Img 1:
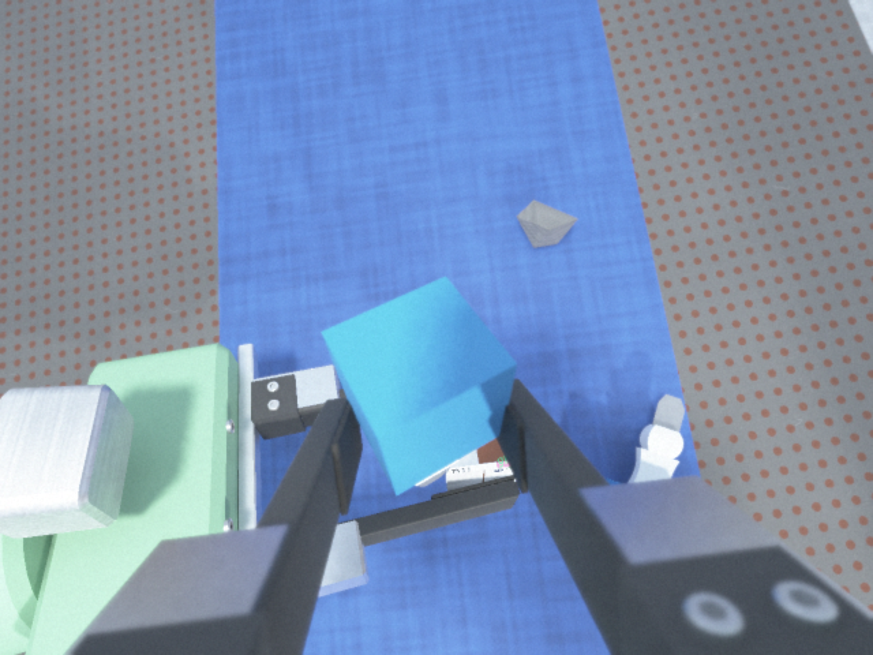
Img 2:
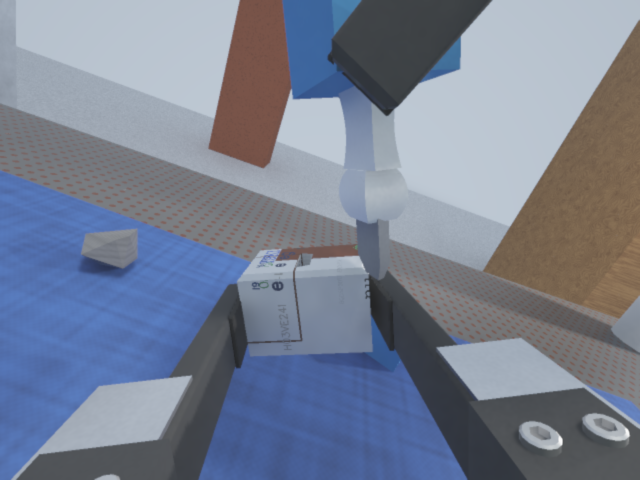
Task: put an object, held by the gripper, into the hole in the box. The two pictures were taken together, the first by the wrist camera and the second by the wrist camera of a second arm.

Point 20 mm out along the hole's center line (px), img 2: (297, 196)
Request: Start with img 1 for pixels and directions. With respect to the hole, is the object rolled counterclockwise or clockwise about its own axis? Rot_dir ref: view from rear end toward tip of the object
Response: Counterclockwise
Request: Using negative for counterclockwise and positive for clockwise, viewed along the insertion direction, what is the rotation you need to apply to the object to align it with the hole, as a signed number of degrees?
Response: +24°
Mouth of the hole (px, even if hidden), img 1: (470, 417)
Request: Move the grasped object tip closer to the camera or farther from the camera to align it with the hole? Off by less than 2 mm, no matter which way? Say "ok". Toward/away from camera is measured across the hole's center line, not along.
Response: Farther
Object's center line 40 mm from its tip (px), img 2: (367, 112)
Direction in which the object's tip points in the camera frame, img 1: [0.03, 0.60, 0.80]
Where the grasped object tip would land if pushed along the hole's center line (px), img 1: (431, 479)
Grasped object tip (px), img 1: (431, 479)
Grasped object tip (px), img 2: (375, 275)
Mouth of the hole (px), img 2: (304, 259)
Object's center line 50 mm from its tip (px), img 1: (423, 411)
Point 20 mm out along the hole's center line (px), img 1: (471, 390)
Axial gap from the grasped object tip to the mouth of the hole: 0 mm
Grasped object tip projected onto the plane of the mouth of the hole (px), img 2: (375, 276)
